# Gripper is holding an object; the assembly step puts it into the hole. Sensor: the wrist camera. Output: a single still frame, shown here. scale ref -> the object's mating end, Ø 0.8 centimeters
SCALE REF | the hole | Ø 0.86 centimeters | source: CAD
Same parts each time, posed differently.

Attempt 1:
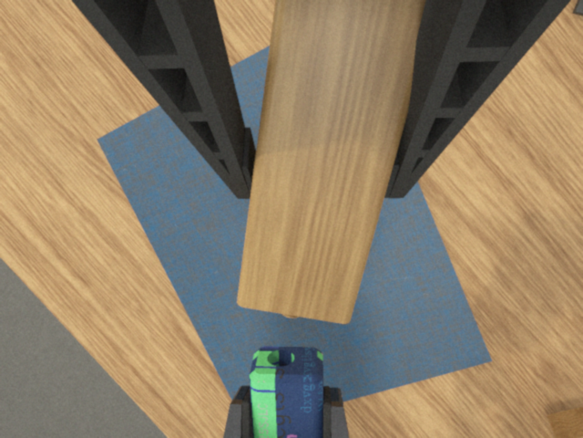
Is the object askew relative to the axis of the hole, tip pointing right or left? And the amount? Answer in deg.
left, 10°
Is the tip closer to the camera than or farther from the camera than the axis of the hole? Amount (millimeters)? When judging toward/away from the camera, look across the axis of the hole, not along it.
0.0 mm
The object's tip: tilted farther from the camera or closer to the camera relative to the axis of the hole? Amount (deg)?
farther, 12°
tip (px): [290, 309]
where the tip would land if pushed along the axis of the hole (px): [292, 357]
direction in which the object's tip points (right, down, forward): [-0.15, 0.86, 0.49]
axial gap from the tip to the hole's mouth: 17.0 mm

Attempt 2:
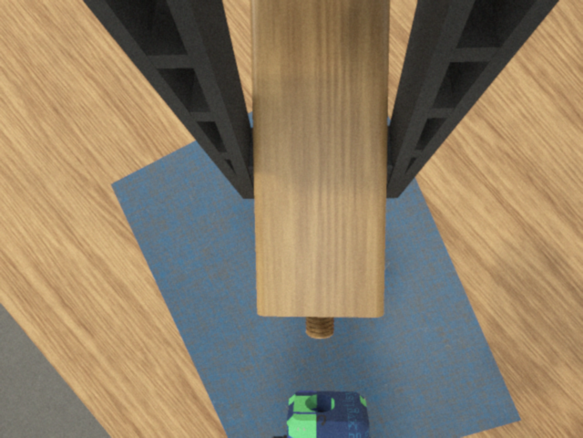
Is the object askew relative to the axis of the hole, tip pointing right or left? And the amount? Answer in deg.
0°
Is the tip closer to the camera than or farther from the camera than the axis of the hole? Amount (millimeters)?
0.0 mm
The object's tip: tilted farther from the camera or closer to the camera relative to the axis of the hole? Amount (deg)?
0°
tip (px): [319, 332]
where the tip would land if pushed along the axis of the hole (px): [320, 403]
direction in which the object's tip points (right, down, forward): [0.01, 0.98, 0.20]
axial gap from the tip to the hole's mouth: 21.6 mm
